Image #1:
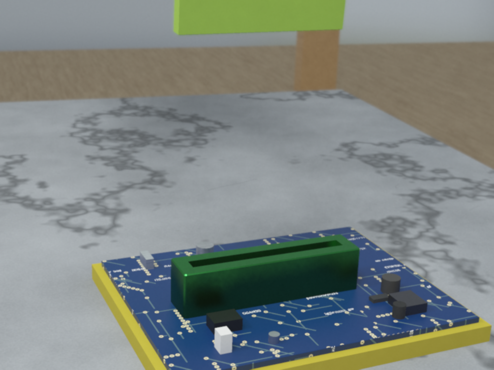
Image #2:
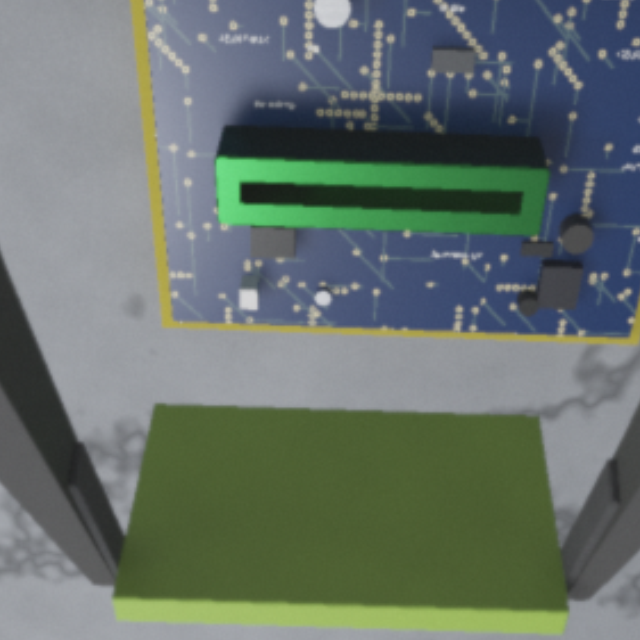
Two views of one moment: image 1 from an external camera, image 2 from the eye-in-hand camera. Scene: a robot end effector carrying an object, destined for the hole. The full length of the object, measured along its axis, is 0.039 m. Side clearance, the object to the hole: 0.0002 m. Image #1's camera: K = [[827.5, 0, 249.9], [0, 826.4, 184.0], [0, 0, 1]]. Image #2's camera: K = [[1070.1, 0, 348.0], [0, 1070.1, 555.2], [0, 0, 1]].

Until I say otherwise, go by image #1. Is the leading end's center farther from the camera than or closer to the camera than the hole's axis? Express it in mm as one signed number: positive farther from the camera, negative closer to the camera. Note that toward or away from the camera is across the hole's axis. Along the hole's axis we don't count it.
-1.8
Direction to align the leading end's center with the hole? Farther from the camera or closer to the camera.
Farther
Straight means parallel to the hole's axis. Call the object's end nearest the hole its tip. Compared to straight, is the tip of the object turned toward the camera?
No
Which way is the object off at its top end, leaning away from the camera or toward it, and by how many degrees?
Toward the camera, 4°
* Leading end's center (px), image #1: [261, 30]
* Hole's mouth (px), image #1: [267, 253]
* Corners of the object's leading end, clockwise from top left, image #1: [173, 31], [335, 26], [342, 29], [178, 35]
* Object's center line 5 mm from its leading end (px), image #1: [262, 15]
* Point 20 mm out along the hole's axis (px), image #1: [270, 201]
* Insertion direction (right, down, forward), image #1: [-0.04, 0.94, 0.33]
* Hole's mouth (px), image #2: [380, 197]
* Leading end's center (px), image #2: [346, 420]
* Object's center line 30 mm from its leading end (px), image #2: [342, 564]
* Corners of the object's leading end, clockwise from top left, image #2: [154, 402], [539, 414], [534, 437], [157, 425]
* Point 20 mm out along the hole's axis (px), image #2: [381, 242]
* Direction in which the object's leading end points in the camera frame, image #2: [0.02, -0.74, 0.67]
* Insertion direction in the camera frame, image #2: [0.01, -0.69, 0.73]
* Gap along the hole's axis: 80.3 mm
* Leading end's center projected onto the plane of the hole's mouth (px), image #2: [352, 193]
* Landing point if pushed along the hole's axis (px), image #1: [252, 254]
